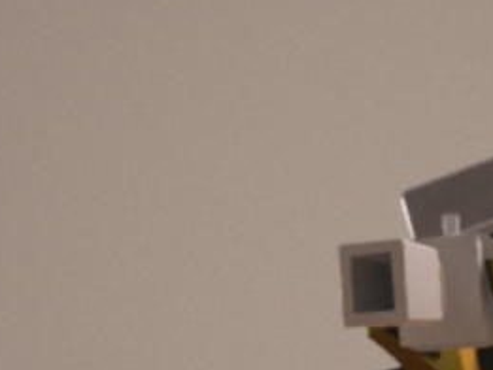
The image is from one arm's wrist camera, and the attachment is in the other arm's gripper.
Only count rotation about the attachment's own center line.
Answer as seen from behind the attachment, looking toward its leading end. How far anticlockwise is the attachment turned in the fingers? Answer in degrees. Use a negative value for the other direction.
13
